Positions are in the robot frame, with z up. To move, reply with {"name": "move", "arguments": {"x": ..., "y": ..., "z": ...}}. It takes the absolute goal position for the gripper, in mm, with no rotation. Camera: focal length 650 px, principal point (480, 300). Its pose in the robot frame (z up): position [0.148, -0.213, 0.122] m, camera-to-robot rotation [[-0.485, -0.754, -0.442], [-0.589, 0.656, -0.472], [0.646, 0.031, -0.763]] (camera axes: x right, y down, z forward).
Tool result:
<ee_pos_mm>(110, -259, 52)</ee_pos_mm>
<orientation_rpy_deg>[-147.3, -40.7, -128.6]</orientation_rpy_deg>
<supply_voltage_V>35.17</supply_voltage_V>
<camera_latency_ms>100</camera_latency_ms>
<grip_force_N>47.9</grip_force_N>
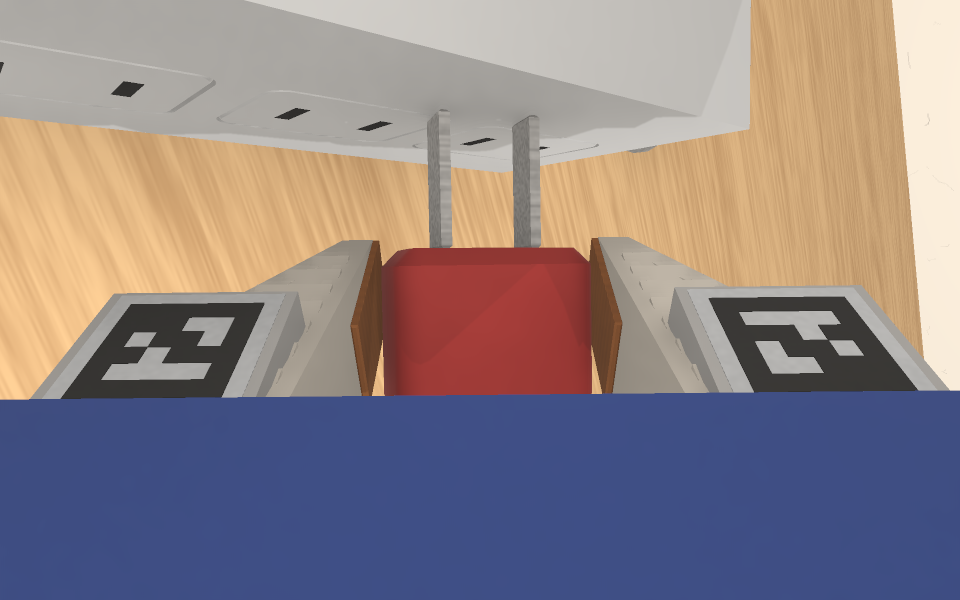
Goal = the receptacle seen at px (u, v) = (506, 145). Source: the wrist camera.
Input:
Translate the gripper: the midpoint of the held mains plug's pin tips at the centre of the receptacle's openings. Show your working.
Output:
Now at (110, -259, 52)
Move by (-11, -14, -15)
x: 110 - 11 = 99
y: -259 - 14 = -273
z: 52 - 15 = 37
Answer: {"name": "move", "arguments": {"x": 99, "y": -273, "z": 37}}
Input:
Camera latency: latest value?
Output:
100 ms
